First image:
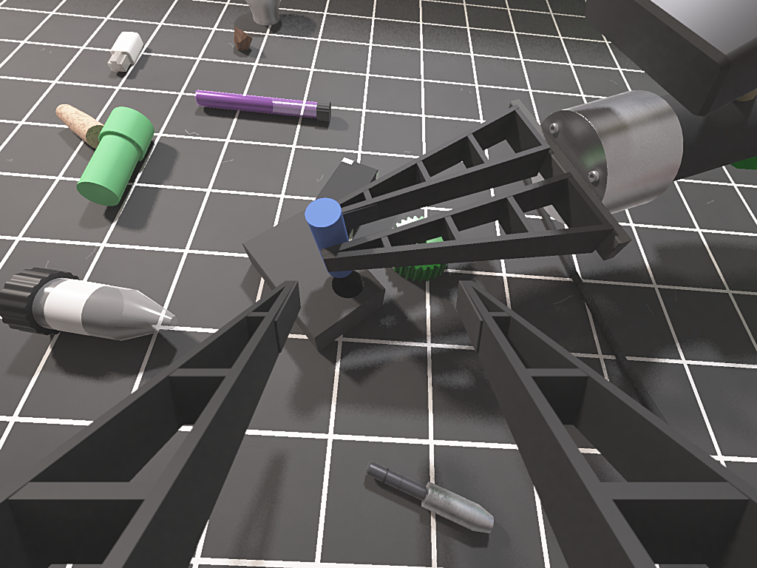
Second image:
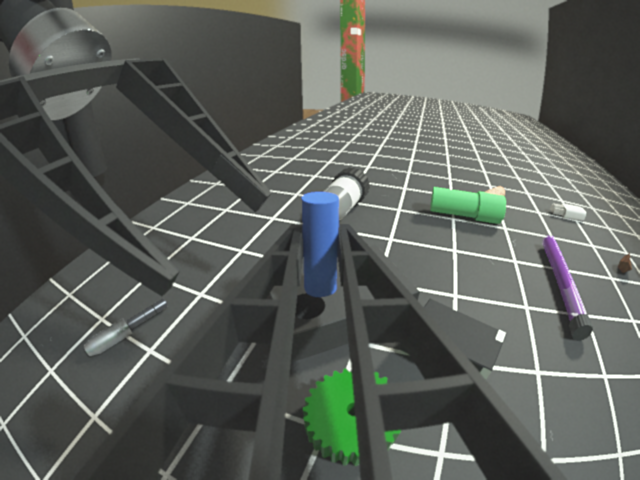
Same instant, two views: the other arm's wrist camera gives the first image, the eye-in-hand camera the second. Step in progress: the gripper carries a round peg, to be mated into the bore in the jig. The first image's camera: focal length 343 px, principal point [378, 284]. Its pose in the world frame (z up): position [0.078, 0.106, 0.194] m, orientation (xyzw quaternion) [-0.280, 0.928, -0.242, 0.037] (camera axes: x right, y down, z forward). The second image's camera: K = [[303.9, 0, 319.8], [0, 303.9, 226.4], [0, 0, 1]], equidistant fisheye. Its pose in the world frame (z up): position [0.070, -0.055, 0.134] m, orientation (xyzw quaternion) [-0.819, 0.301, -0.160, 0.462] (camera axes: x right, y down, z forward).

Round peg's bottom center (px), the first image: [340, 265]
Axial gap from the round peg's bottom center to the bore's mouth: 10 mm
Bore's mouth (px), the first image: [348, 283]
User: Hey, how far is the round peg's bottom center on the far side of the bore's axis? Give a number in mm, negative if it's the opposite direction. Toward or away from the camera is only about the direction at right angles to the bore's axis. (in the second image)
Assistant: +2
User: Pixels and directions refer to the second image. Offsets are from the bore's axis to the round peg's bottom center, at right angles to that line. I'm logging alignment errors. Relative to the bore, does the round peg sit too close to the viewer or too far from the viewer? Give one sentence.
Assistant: It sits too far from the viewer.
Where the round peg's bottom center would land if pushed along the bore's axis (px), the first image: [341, 274]
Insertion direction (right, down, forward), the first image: [-0.07, 0.47, 0.88]
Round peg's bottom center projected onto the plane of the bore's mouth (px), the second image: [320, 302]
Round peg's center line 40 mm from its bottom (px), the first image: [325, 220]
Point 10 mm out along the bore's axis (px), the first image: [347, 274]
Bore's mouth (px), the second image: [307, 305]
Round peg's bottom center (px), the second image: [320, 287]
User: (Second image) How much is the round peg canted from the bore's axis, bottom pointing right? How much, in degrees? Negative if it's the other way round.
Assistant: -1.3
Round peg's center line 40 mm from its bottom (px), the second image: [320, 209]
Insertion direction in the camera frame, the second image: [0.02, 0.85, 0.52]
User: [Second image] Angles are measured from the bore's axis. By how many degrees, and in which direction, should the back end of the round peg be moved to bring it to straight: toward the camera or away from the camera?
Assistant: 7.7°, toward the camera
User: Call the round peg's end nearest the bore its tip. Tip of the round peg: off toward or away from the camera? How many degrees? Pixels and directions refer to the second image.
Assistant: Toward, 7.7°
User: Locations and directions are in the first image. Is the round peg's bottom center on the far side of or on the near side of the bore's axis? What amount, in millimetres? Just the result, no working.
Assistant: Far side, 6 mm
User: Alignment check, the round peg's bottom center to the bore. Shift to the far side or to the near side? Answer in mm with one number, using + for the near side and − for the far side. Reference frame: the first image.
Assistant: +6
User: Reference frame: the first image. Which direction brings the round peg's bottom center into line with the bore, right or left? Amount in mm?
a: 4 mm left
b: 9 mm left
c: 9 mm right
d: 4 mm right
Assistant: d
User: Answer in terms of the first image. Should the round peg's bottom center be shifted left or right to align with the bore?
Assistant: Right
